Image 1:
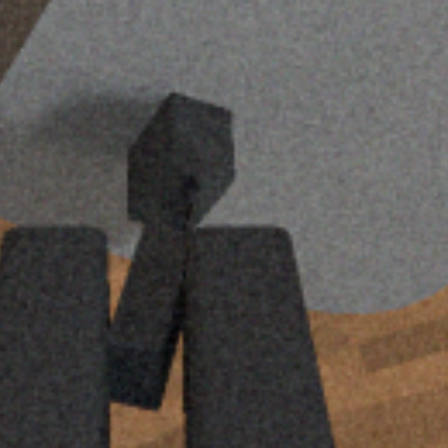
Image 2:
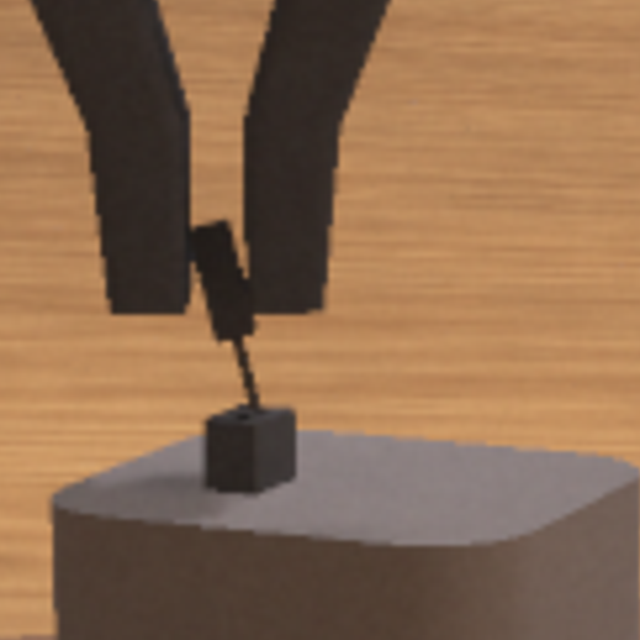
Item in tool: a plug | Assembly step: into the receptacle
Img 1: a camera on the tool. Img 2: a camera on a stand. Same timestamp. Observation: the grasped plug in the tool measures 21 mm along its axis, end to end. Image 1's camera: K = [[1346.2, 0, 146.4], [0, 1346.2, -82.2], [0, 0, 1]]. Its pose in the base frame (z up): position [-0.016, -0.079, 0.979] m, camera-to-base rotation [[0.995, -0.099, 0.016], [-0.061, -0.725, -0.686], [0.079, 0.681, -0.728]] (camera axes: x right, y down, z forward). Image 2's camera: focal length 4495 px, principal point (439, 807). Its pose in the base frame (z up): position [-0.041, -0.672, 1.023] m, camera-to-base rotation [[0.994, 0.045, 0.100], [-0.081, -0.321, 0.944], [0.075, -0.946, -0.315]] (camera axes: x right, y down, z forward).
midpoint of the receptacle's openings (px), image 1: (180, 198)

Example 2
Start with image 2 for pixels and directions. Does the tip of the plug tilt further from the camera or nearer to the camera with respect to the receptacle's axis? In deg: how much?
8° nearer
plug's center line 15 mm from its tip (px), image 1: (150, 319)
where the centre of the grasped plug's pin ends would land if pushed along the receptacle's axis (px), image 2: (255, 411)

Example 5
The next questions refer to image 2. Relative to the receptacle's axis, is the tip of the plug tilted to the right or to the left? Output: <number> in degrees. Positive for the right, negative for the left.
14
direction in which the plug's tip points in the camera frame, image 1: [0.24, -0.54, 0.81]
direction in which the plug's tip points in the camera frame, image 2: [0.25, 0.96, 0.16]

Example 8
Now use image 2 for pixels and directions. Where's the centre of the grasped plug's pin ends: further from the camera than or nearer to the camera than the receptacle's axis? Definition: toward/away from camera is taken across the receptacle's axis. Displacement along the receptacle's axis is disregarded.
further

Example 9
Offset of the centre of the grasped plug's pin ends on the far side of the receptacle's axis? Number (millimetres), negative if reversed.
1.4
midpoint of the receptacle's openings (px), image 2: (249, 414)
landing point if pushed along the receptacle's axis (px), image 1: (188, 188)

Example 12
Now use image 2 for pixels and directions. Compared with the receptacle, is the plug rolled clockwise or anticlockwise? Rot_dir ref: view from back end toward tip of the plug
anticlockwise

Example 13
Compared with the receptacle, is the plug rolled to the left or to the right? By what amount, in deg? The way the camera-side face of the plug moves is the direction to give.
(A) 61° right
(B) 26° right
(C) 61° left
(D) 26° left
B
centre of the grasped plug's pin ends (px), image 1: (188, 193)
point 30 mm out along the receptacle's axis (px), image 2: (244, 145)

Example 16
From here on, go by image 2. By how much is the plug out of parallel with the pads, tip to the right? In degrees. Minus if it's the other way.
14
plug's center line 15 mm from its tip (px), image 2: (221, 276)
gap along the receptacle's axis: 0.6 mm
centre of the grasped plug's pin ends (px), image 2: (255, 406)
